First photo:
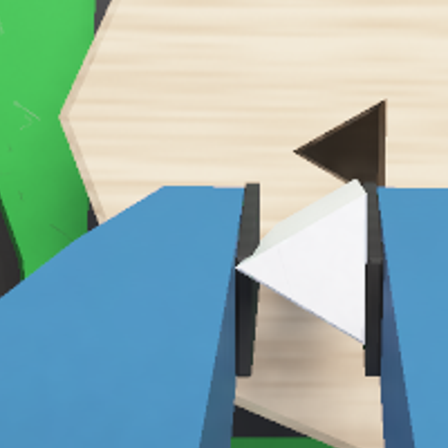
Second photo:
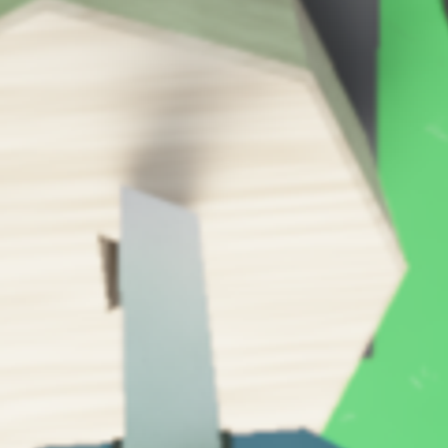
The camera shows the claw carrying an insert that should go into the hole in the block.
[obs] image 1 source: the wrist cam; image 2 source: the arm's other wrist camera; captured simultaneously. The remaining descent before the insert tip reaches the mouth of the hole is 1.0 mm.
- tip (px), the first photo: (329, 224)
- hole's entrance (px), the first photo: (354, 152)
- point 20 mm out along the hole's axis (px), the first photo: (356, 151)
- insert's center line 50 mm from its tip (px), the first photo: (325, 248)
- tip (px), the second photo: (148, 218)
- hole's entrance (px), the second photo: (131, 271)
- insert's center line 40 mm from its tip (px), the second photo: (158, 414)
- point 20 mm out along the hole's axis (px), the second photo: (134, 362)
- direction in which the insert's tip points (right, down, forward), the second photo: [-0.10, -0.59, 0.80]
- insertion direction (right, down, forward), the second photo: [-0.10, -0.59, 0.80]
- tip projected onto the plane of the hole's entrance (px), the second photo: (148, 214)
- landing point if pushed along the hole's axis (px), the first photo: (329, 223)
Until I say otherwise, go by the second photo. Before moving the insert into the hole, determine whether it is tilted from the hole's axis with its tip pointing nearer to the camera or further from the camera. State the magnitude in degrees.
0°
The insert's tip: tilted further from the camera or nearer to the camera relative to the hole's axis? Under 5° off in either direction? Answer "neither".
neither
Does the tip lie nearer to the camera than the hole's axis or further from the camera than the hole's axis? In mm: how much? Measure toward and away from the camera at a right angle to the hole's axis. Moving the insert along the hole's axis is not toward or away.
nearer, 9.8 mm
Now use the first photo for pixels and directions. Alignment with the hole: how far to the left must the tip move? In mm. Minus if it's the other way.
-3.4
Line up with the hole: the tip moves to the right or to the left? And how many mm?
right, 3.4 mm
